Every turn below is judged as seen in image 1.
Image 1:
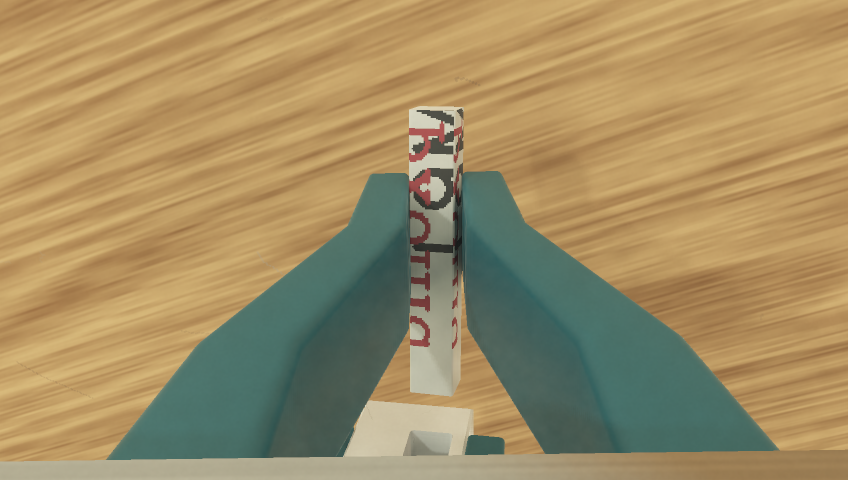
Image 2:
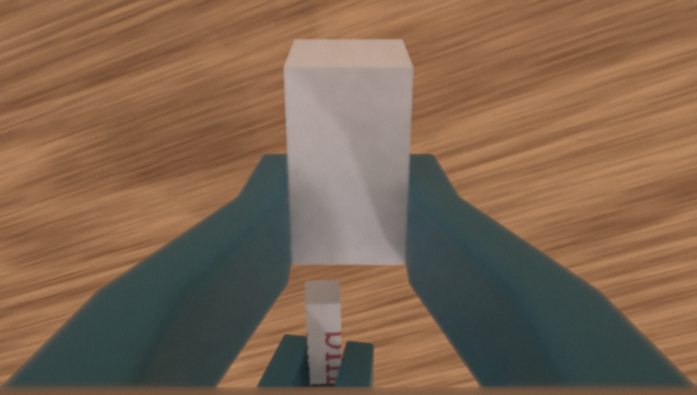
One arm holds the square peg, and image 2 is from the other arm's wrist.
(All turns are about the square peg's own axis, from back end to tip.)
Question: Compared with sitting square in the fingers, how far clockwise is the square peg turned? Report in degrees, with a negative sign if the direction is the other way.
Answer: +13

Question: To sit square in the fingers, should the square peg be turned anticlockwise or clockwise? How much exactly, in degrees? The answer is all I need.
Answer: Anticlockwise, 13°
